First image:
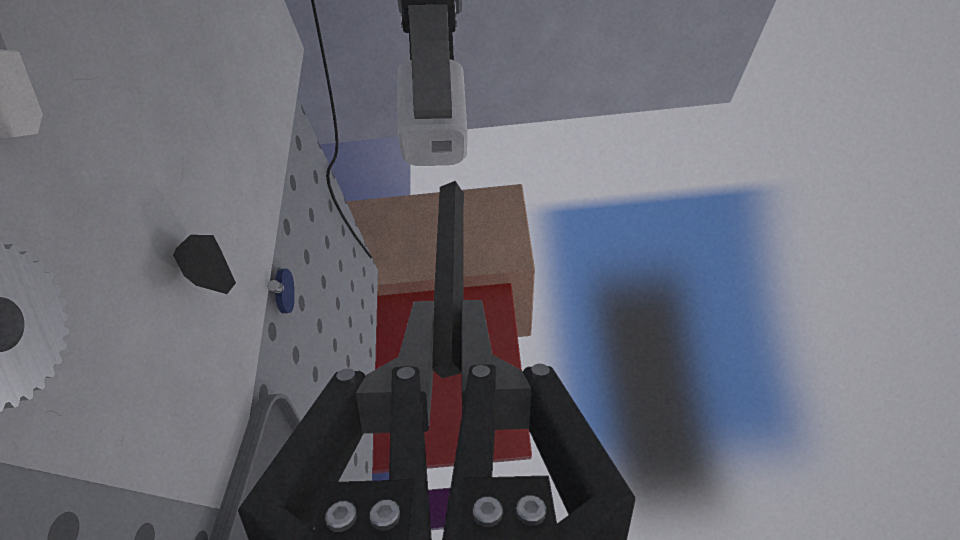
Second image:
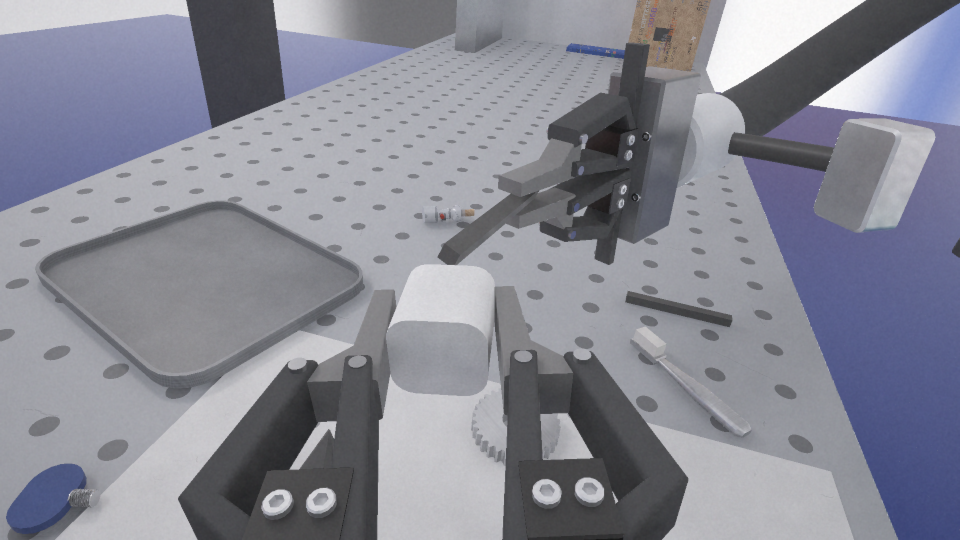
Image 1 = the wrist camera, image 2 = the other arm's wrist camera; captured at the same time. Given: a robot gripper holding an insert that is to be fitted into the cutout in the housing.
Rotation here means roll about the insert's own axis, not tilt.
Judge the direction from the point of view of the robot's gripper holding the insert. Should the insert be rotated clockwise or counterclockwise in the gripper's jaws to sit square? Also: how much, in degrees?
Clockwise, 26°

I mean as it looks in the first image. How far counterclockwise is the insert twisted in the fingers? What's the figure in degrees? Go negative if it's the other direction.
+26

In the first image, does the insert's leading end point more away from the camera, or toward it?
Away

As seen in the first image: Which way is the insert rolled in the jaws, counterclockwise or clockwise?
Counterclockwise

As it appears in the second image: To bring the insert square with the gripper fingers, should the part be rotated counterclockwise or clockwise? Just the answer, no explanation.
Counterclockwise
